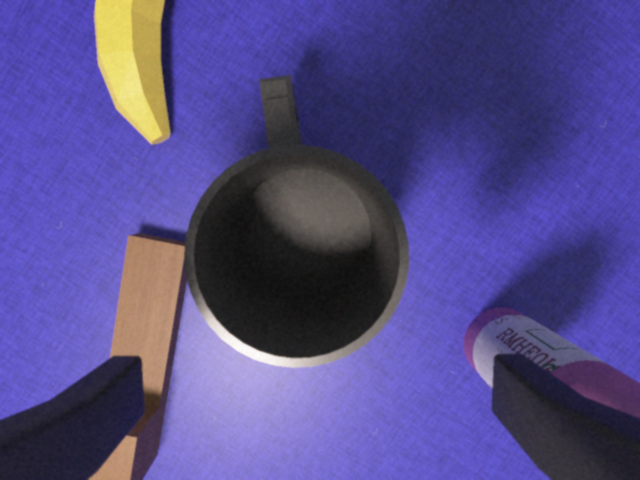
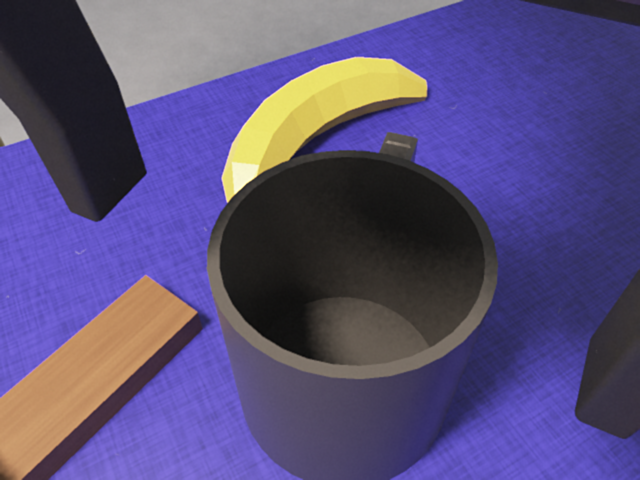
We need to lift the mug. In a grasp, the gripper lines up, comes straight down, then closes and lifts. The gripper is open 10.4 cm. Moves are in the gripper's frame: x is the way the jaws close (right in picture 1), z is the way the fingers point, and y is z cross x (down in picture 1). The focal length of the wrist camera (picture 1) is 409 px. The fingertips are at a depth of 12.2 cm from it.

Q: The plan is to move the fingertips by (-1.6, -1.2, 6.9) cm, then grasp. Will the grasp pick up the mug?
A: Yes

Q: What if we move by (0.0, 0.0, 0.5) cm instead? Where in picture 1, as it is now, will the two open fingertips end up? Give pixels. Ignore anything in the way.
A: (149, 378) and (485, 377)

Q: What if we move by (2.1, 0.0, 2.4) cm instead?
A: (230, 354) and (521, 352)

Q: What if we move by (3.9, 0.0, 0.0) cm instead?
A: (273, 385) and (621, 383)

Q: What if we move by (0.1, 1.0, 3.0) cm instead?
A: (181, 374) and (460, 372)

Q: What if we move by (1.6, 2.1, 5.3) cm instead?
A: (234, 374) and (475, 373)
